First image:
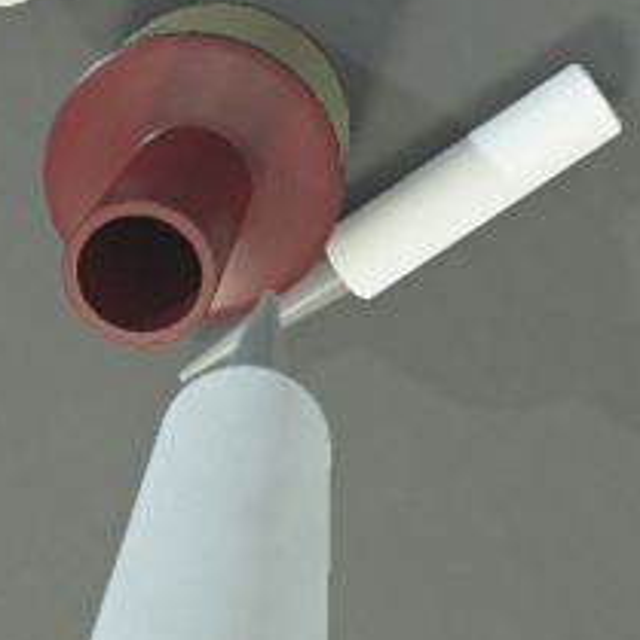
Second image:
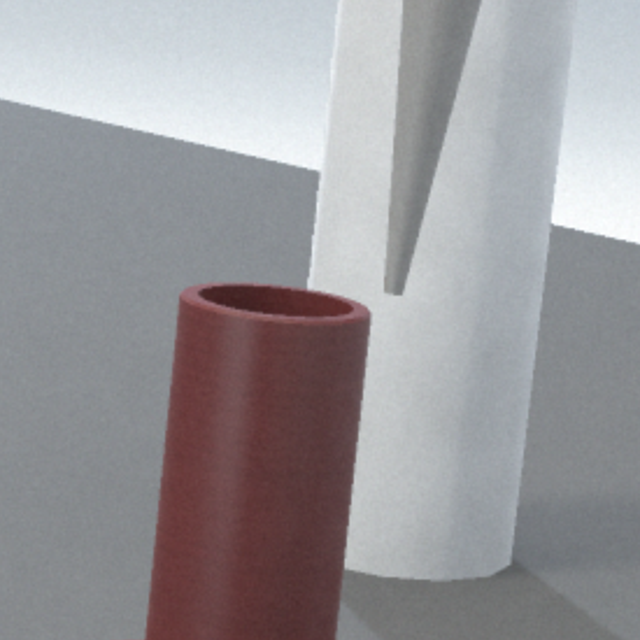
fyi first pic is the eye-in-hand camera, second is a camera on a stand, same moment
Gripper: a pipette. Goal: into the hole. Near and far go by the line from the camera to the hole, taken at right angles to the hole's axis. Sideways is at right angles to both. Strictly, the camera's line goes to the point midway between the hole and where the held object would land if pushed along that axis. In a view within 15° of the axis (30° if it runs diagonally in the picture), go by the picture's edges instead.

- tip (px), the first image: (270, 296)
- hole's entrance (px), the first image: (139, 274)
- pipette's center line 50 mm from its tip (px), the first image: (242, 462)
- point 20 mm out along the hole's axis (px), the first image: (108, 328)
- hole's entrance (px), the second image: (276, 300)
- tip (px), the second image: (393, 293)
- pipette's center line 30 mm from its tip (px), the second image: (437, 28)
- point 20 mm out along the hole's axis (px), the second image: (294, 130)
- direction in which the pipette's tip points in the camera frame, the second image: [-0.16, 0.98, 0.15]
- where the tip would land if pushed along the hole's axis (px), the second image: (388, 335)
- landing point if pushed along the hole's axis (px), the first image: (273, 284)
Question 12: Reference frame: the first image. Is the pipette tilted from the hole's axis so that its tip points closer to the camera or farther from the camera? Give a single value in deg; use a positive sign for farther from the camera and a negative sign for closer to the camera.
+3
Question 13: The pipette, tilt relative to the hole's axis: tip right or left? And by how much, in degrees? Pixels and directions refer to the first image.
left, 1 deg
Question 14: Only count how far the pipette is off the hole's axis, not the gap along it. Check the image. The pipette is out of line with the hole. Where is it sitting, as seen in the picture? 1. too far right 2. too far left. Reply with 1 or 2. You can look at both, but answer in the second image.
1
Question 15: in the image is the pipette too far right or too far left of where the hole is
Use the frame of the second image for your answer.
too far right
